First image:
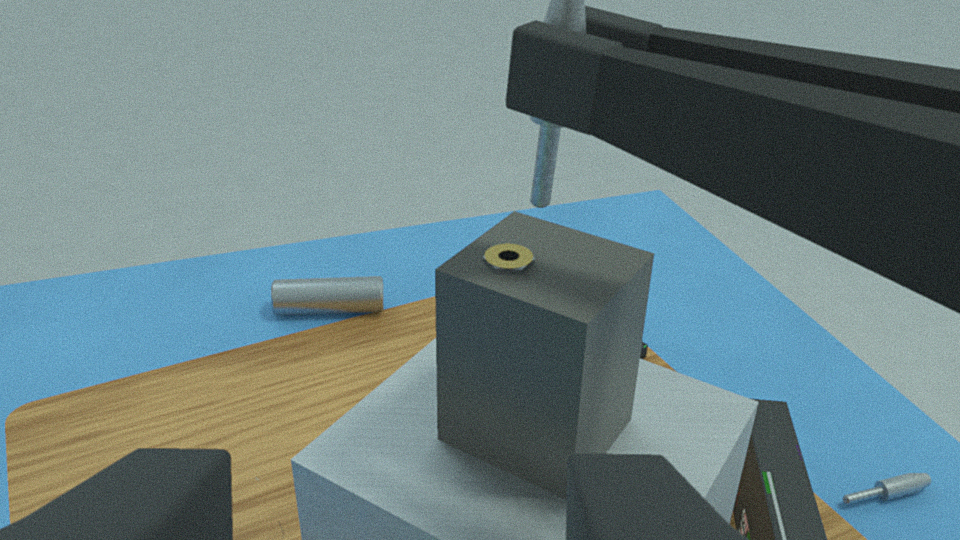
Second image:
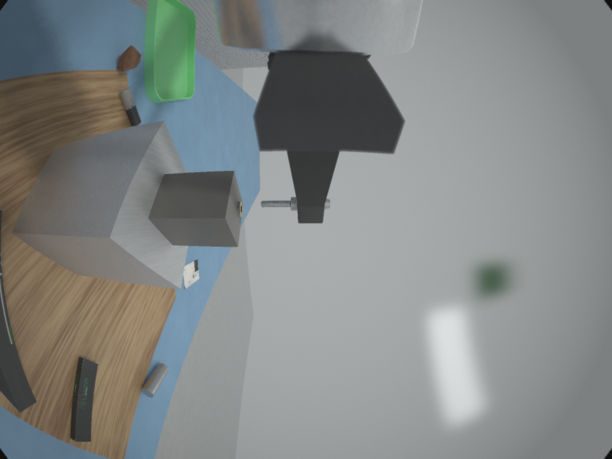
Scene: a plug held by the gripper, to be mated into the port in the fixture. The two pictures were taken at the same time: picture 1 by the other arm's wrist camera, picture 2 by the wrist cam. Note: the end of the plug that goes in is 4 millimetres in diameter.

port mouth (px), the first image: [508, 255]
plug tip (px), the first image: [539, 204]
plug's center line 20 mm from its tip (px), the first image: [552, 109]
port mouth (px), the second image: [241, 209]
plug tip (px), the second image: [261, 204]
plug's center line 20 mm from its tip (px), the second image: [294, 203]
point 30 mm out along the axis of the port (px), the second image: [288, 209]
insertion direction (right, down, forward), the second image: [-1.00, -0.01, -0.07]
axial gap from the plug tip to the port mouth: 14 mm
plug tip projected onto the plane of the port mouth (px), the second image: [239, 204]
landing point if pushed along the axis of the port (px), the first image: [536, 263]
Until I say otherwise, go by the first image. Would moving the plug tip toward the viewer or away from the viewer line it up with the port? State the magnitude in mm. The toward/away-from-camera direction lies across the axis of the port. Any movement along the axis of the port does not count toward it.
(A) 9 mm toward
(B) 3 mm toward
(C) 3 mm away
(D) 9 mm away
C
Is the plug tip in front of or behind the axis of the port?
in front
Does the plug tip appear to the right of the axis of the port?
yes
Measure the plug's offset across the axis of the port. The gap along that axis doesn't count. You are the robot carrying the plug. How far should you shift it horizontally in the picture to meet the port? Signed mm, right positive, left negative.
-6 mm
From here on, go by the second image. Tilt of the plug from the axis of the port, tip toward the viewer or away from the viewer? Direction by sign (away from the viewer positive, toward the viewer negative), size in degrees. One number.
4
